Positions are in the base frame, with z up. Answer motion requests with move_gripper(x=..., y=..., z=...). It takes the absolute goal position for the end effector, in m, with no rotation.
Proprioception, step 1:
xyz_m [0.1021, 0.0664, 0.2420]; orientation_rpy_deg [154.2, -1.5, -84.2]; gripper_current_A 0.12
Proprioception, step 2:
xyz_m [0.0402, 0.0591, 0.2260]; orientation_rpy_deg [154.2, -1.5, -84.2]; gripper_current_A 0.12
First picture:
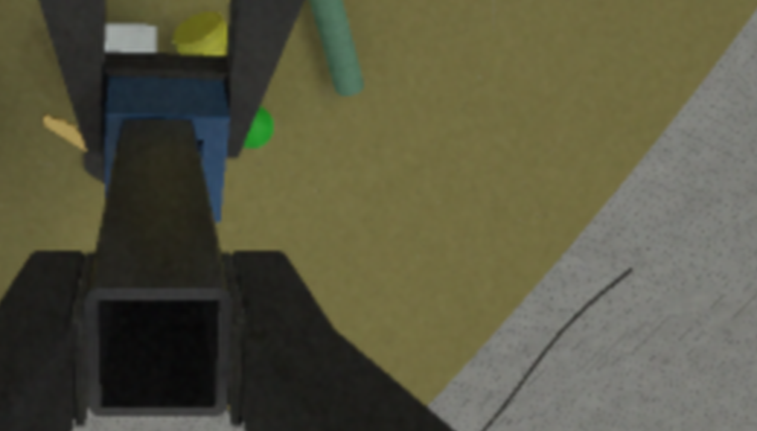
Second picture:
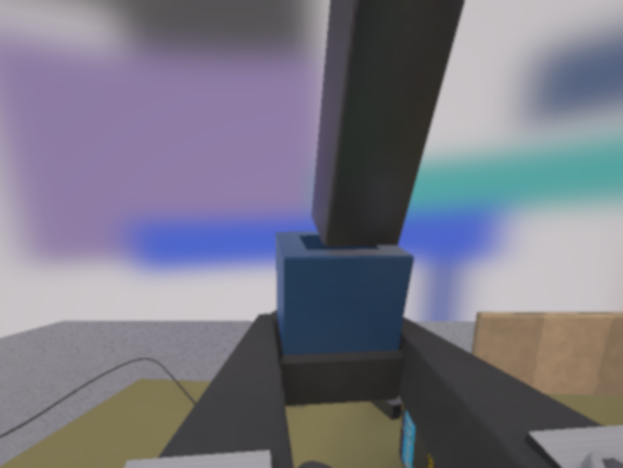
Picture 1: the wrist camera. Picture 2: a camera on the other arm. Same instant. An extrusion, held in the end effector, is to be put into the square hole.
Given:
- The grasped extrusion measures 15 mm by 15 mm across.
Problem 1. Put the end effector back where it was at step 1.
move_gripper(x=0.1021, y=0.0664, z=0.2420)
